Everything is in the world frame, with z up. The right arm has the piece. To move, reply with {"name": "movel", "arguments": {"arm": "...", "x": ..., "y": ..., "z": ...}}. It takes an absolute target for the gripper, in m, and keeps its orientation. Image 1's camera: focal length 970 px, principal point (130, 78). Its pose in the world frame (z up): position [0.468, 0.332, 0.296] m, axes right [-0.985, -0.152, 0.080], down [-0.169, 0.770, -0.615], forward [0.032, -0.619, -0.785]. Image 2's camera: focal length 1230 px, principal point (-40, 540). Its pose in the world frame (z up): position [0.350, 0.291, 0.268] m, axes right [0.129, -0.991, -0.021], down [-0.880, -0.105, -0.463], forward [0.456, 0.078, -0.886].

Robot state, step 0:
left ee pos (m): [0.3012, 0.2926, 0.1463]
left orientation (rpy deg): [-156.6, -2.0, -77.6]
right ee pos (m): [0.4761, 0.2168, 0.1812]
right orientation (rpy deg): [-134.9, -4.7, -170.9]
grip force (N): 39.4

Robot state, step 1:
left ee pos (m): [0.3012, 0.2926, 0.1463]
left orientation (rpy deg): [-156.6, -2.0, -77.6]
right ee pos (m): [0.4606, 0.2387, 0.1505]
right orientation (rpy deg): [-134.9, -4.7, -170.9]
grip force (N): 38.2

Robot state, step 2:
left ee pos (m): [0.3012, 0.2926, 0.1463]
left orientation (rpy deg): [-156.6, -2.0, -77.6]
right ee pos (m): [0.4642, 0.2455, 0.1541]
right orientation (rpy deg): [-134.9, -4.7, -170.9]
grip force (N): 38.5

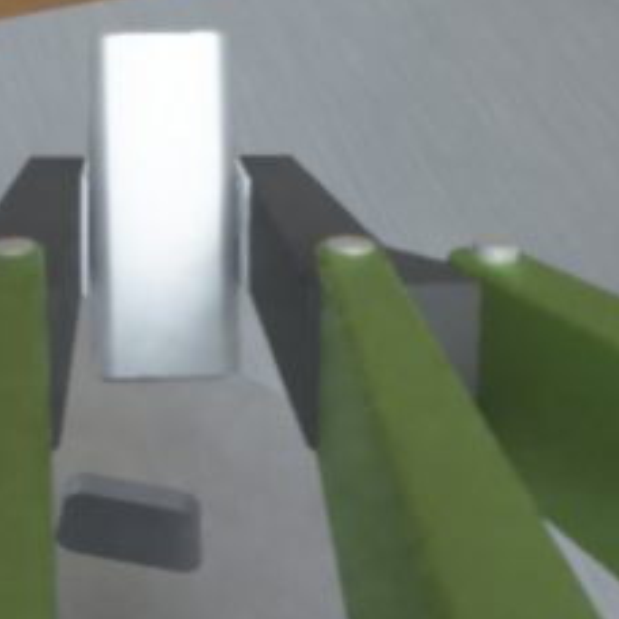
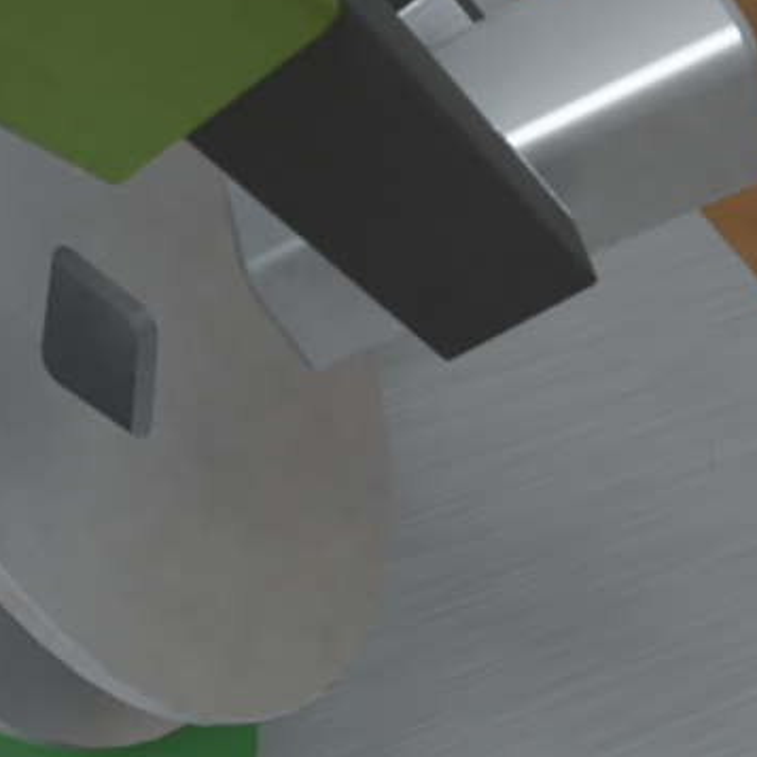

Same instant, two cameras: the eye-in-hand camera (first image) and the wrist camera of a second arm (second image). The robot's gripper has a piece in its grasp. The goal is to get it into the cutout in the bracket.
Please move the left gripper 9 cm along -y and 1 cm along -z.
{"name": "movel", "arguments": {"arm": "left", "x": 0.3012, "y": 0.2026, "z": 0.1363}}

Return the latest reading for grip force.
38.5 N

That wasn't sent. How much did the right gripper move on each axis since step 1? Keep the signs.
[0.0036, 0.0068, 0.0036]

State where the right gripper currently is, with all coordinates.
[0.4642, 0.2455, 0.1541]
